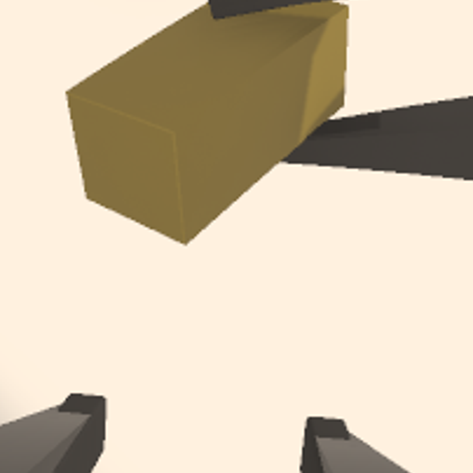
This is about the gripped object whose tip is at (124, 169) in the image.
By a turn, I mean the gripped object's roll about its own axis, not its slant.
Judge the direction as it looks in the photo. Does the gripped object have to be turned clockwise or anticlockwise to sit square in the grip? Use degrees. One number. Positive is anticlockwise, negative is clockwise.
16
